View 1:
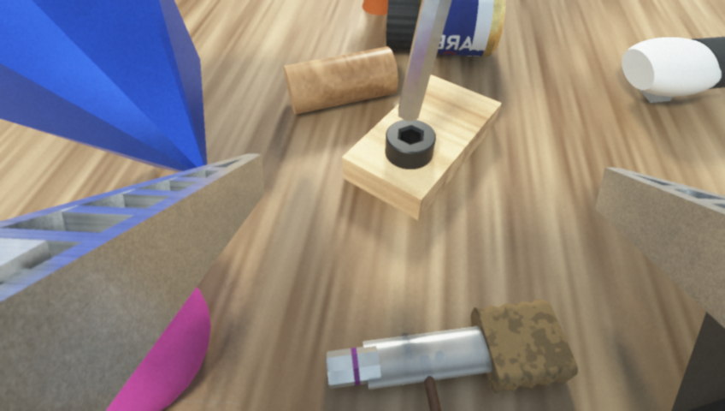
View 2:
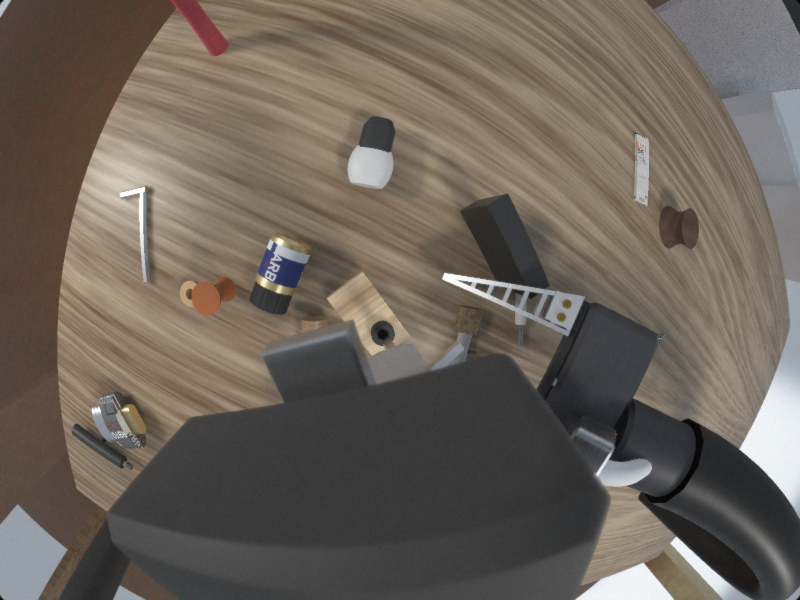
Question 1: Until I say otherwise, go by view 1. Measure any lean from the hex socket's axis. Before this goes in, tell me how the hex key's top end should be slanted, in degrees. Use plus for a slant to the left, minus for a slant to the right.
+7°
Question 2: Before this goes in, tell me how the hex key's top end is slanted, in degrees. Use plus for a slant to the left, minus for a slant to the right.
-7°
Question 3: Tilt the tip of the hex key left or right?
Right
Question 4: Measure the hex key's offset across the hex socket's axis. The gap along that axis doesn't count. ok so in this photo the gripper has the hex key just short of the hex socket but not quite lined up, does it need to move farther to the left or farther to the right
farther to the right
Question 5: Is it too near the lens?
Yes
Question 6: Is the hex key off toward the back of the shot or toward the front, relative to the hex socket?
Toward the front
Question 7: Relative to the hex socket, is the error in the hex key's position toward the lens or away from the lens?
Toward the lens
